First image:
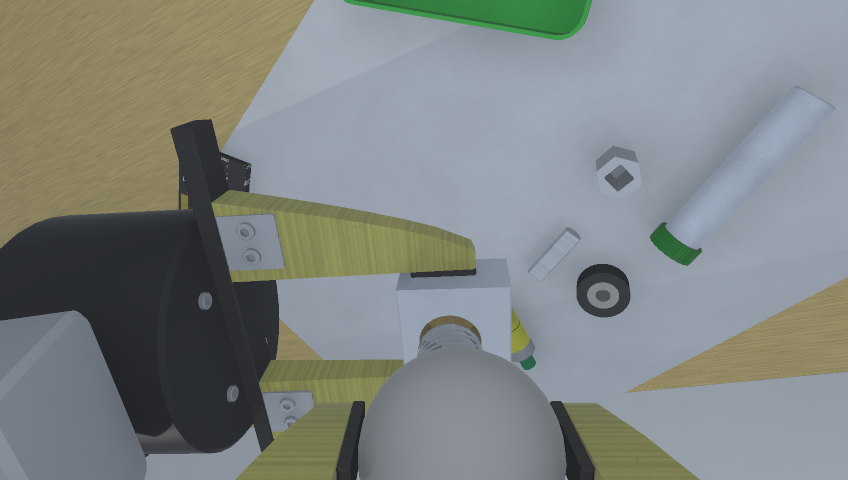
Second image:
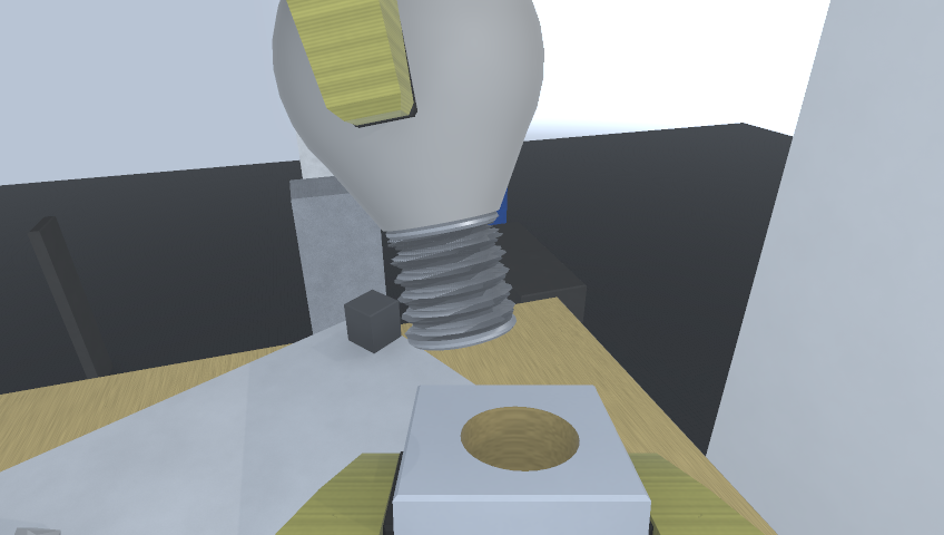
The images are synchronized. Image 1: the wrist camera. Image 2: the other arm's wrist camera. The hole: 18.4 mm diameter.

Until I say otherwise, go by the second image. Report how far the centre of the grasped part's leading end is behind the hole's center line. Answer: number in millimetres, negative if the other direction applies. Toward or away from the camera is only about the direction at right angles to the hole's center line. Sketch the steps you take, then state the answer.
The second image: leading end at (462, 332), hole at (519, 435)
The first image: leading end at (449, 352), hole at (450, 341)
Let g be the gap along the axis, d the offset away from the second image's camera, and s the offset to the right in the second image
s ≈ -8.8 mm
In the second image it looks 14.2 mm out along the axis: 0.86 g + 0.51 d + 0.03 s = 14.2
In the first image it looks -0.1 mm across the axis (right is positive): 1.0 d + 0.04 s = -0.1
Solving: g = 16.7 mm, d = 0.3 mm
Final answer: 0.3
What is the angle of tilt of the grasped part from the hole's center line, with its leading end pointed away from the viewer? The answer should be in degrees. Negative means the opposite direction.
-4
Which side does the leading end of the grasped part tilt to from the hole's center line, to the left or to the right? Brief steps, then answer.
Leading end at (462, 332)
30 mm back along its center line: (423, 128)
If it were straight, that would be at (461, 123)
The difference has a component of 39.6 px to the left
At about 7.22 px/mm, that's 39.6 / 7.22 = 5.5 mm
Its rear end leans asin(5.5 / 30) = 11° that way, so its leading end points to the right
Final answer: Right
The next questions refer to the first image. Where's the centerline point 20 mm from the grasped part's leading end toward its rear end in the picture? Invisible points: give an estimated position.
(454, 395)
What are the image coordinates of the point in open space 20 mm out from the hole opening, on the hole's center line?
(448, 388)
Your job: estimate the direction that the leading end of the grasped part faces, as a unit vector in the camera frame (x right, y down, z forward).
[0.00, -0.23, 0.97]
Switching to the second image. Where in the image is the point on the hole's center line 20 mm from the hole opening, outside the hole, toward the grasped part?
(522, 312)
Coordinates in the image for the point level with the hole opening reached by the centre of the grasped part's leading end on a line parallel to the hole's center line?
(463, 433)
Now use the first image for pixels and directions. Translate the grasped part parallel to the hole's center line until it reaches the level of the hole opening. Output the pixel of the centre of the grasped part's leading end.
(450, 316)
